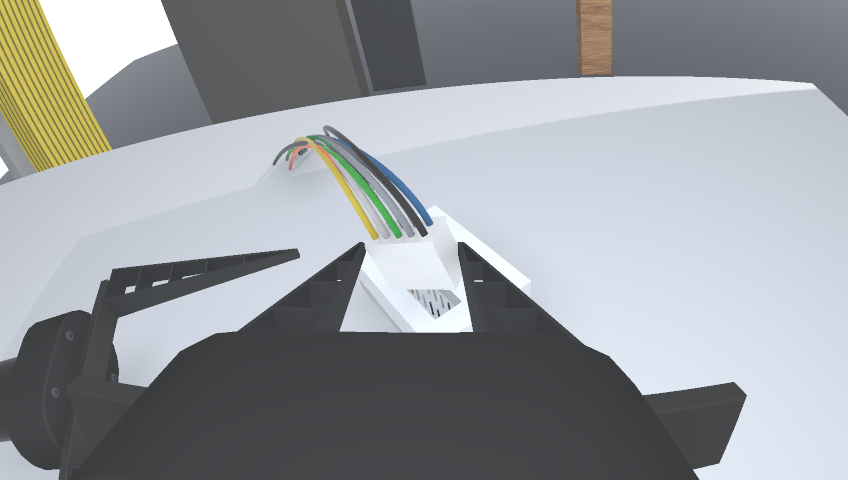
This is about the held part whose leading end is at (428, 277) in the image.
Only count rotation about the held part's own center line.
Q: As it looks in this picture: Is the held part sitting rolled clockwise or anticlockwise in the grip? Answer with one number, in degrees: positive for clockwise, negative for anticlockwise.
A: +23
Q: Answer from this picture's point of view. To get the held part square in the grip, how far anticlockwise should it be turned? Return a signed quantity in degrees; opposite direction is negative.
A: +23
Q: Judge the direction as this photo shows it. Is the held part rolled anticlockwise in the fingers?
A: No
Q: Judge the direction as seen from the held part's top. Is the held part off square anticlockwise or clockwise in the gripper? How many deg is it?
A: 23° clockwise
